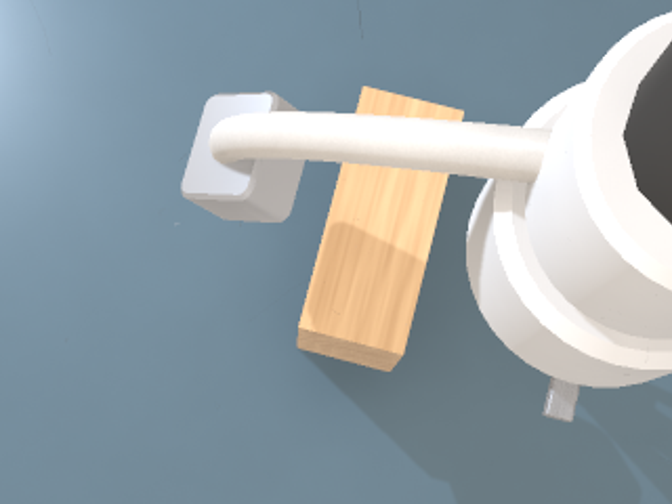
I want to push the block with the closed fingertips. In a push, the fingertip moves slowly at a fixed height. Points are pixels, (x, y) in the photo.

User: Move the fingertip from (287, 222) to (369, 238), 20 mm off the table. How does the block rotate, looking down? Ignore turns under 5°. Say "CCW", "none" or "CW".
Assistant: none
